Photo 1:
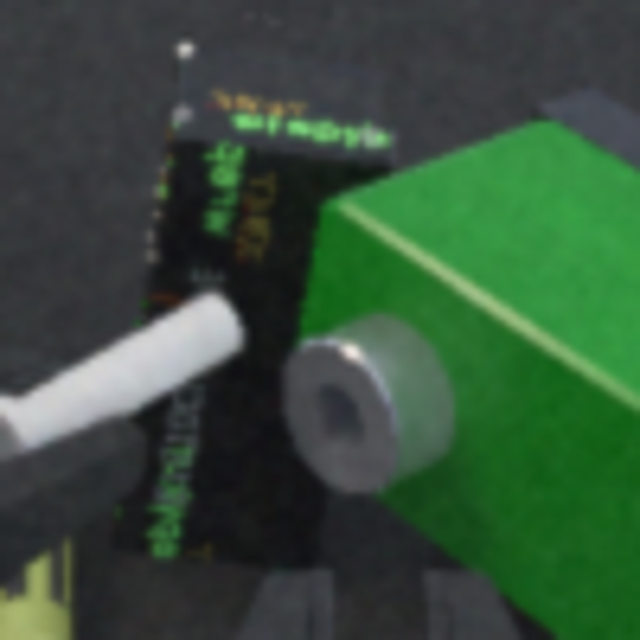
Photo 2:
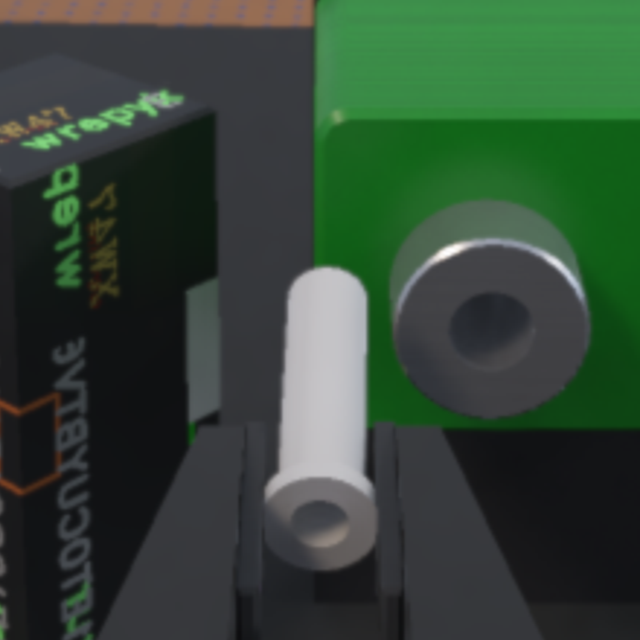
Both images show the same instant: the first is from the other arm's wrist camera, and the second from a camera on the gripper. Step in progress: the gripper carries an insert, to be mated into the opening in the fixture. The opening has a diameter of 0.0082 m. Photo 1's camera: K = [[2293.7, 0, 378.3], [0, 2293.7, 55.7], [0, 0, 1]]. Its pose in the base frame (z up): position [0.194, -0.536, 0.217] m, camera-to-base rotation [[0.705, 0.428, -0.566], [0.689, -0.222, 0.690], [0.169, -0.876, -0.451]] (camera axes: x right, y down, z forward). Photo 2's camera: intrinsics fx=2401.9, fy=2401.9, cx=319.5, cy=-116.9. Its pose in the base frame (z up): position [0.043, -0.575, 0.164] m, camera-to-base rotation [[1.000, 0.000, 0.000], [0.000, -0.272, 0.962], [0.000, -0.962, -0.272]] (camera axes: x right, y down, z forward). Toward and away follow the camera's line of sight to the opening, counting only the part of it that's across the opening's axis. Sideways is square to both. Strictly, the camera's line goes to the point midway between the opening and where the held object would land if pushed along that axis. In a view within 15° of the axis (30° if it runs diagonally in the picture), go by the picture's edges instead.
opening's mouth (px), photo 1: x=338, y=418
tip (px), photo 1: x=220, y=323
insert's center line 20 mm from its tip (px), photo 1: x=82, y=401
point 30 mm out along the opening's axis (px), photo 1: x=139, y=512
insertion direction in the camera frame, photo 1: [0.69, -0.22, 0.69]
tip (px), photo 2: x=327, y=300
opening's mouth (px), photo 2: x=491, y=331
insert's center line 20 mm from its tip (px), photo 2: x=322, y=439
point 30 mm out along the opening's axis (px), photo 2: x=516, y=494
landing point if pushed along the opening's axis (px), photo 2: x=327, y=275
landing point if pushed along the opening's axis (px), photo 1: x=253, y=310
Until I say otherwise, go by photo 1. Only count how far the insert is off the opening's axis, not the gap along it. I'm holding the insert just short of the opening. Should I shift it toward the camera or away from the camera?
I should shift it toward the camera.
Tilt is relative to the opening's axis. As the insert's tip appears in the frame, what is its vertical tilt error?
Tip tilted up
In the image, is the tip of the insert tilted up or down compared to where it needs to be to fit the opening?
up
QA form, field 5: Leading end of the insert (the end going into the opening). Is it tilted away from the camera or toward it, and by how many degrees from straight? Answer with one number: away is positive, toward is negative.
-8°
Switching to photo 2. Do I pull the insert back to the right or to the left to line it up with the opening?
right
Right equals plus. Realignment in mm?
15.1 mm
